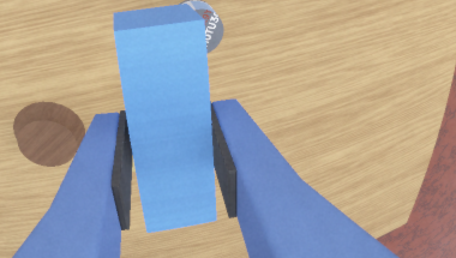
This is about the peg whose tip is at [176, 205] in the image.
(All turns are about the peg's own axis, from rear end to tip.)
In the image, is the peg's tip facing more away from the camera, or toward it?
Away
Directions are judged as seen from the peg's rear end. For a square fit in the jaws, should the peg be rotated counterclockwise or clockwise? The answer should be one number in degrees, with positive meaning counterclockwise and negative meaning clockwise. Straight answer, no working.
-5.1
